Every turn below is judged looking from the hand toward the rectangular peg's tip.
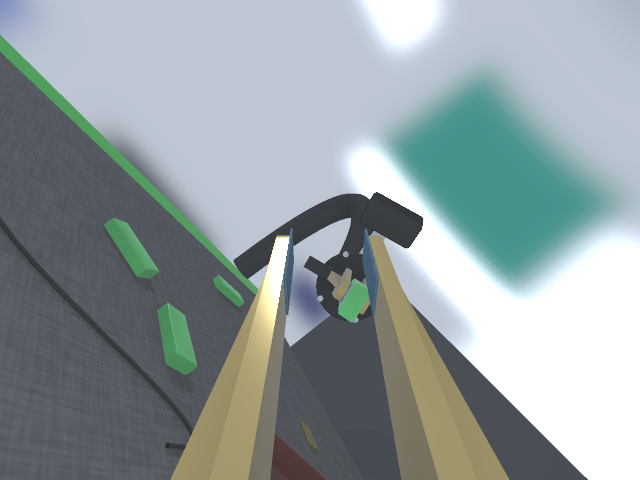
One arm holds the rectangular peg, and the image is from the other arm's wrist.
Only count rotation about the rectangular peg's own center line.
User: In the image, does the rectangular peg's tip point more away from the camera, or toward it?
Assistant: Toward
